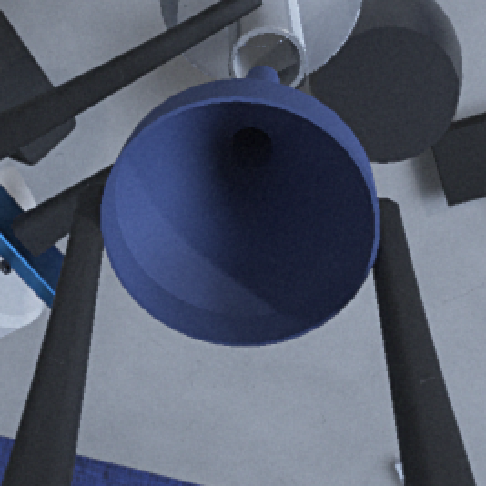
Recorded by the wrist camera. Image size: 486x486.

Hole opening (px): (267, 64)
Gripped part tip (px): (261, 82)
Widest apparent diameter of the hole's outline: 67 px
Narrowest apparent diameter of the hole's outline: 61 px
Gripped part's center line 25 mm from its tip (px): (256, 114)
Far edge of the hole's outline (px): (269, 94)
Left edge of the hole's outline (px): (234, 68)
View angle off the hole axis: 26 deg
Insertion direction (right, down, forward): [0.05, -0.64, 0.77]
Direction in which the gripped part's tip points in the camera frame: [0.15, -0.50, 0.85]
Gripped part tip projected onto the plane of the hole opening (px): (260, 63)

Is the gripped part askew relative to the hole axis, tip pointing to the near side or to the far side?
Far side

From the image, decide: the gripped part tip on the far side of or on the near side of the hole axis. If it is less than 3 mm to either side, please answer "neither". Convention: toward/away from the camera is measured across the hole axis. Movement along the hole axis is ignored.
neither
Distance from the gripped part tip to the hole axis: 1.9 mm
